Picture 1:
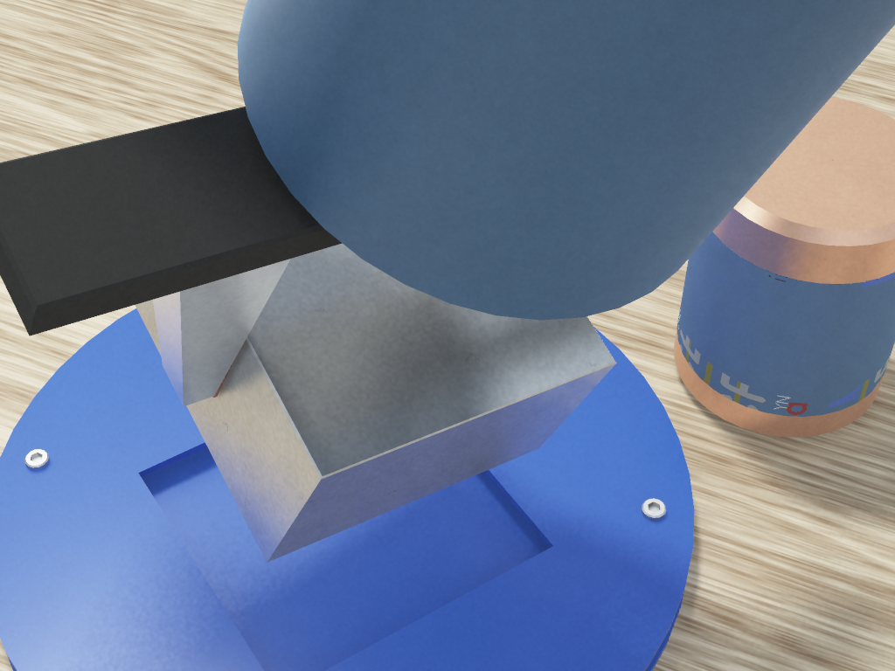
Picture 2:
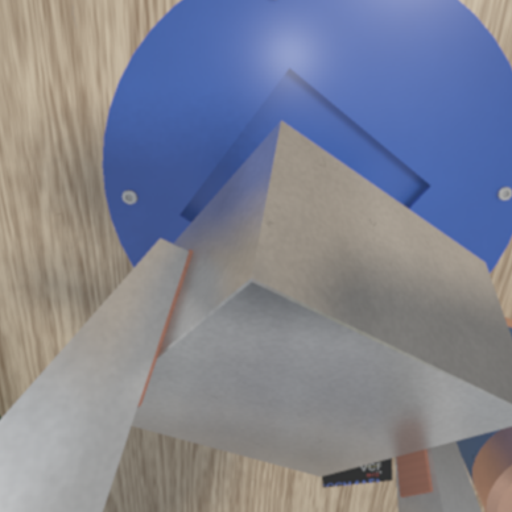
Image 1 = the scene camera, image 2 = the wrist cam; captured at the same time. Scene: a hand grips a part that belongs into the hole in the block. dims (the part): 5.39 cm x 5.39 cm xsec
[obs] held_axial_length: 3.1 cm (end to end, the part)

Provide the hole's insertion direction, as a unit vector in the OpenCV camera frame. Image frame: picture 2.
[-0.04, -0.35, 0.94]
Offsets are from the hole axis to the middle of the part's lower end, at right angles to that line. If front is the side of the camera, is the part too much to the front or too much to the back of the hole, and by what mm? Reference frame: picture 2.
Too much to the back, 1 mm.
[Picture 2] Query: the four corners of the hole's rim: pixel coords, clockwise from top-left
(289, 67), (431, 185), (318, 306), (179, 215)
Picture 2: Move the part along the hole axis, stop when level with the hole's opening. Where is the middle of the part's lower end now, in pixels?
(302, 203)
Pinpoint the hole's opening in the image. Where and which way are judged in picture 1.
(341, 508)
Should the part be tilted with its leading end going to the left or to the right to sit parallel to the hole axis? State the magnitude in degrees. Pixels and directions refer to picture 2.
7° left
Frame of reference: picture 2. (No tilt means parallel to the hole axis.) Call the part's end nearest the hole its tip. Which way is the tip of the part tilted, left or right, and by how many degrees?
Right, 7 degrees
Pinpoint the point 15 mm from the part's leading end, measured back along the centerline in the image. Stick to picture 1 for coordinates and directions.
(360, 321)
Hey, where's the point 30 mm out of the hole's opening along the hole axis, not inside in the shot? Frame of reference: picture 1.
(333, 403)
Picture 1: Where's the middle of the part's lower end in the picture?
(334, 365)
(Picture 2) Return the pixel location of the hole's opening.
(305, 200)
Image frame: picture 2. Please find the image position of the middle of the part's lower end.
(308, 267)
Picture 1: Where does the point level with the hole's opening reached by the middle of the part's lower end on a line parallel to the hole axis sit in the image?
(345, 513)
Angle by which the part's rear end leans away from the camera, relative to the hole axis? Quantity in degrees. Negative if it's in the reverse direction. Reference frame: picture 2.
22
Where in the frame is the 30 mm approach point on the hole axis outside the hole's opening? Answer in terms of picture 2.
(309, 241)
